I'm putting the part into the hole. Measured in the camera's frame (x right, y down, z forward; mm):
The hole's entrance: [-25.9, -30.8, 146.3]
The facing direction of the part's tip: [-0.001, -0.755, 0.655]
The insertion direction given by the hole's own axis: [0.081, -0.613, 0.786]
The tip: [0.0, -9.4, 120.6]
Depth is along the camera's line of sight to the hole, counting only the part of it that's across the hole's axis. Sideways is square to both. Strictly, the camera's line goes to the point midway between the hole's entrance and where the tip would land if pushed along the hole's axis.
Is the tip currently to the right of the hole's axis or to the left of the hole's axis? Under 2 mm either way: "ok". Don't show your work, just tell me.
right

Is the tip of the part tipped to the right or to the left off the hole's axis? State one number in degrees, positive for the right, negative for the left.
-8

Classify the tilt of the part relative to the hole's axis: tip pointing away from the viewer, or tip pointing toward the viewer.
toward
